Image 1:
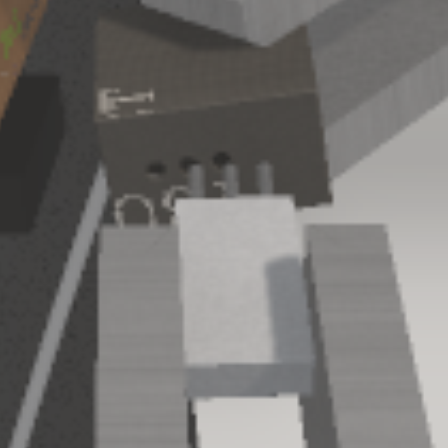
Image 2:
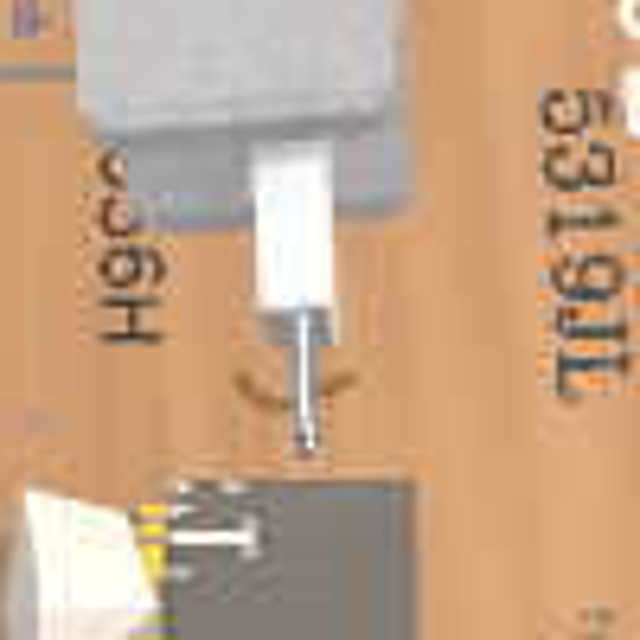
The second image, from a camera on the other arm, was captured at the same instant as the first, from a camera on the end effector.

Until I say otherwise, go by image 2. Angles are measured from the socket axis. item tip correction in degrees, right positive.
-2

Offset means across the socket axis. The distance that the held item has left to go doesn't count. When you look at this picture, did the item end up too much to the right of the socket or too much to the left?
right

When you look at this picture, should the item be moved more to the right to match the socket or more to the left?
left

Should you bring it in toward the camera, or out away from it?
Out away from it

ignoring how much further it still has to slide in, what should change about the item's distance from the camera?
make it farther

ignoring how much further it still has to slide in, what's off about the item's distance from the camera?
it's too close
